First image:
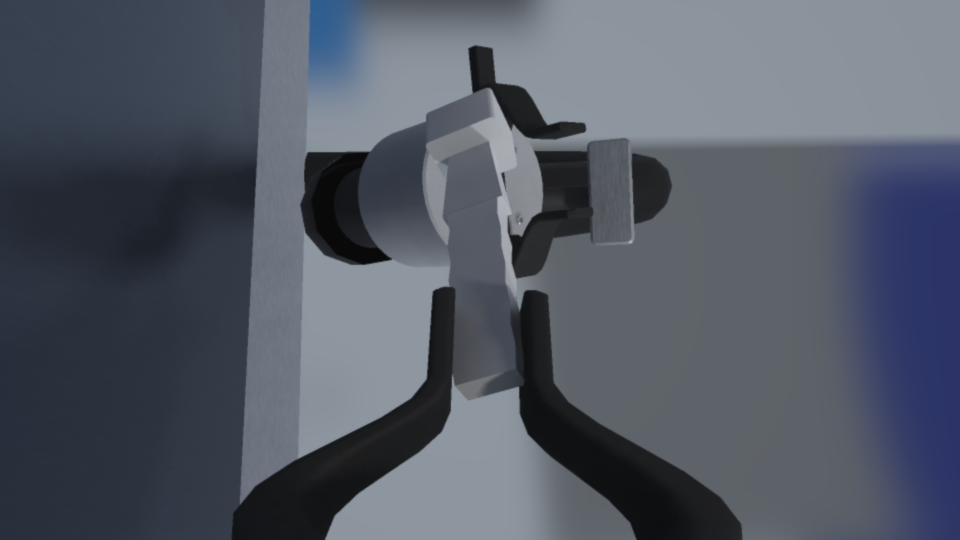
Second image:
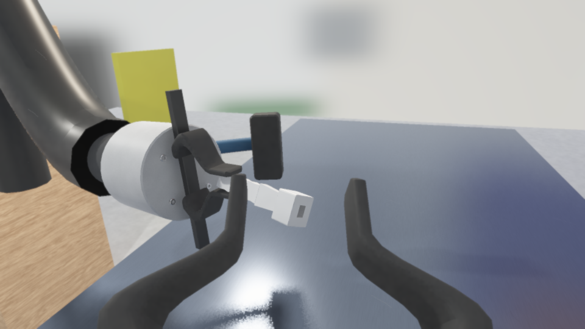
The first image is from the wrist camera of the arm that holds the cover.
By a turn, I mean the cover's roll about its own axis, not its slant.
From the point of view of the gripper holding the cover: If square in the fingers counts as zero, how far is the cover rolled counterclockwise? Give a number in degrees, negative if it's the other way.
27
